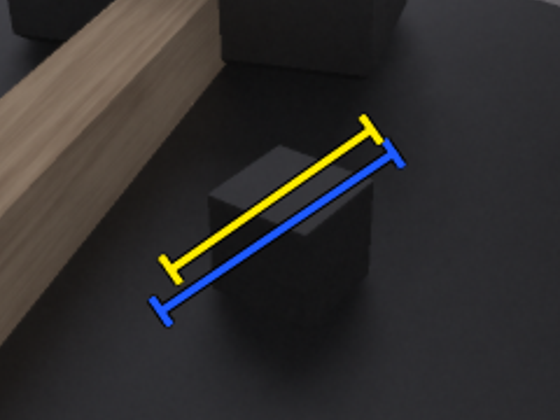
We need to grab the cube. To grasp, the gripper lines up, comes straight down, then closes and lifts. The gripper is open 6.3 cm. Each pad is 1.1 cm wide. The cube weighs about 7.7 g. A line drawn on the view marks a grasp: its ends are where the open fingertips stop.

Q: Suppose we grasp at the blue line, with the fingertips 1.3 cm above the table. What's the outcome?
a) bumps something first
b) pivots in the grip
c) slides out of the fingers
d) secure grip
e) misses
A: d
